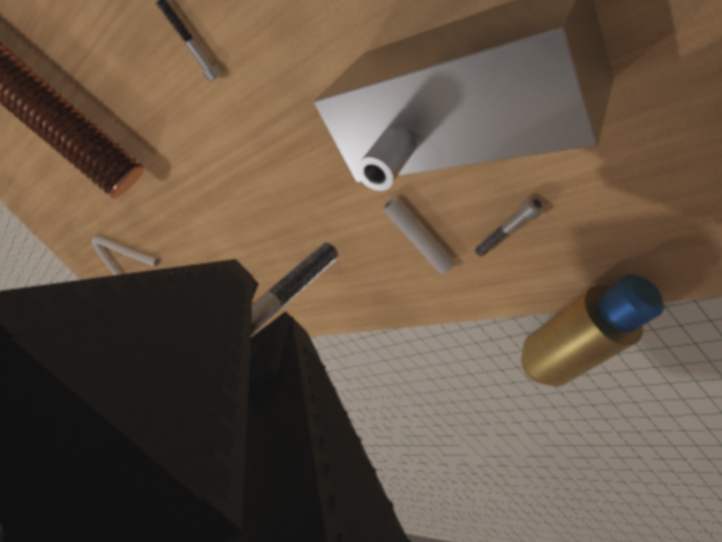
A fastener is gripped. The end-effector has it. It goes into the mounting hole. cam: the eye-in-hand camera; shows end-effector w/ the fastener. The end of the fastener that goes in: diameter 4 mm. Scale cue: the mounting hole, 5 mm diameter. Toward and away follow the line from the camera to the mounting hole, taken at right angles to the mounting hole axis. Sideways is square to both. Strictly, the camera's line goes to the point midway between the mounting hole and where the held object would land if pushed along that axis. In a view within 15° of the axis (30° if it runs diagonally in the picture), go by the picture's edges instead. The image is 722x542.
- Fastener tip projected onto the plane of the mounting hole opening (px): (381, 179)
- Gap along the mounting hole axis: 23 mm
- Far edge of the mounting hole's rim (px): (370, 180)
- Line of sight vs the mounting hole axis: 45.4 degrees

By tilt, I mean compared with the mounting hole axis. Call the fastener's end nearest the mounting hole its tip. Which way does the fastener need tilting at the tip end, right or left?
Left

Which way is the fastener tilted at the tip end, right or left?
Right
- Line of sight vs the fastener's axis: 57.0 degrees

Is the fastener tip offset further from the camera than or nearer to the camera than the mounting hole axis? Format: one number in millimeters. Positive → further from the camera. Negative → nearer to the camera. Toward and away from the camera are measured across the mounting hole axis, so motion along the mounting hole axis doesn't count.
0

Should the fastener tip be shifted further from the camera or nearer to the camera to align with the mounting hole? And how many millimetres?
0 mm
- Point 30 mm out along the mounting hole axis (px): (303, 270)
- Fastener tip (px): (330, 250)
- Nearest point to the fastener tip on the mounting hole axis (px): (323, 243)
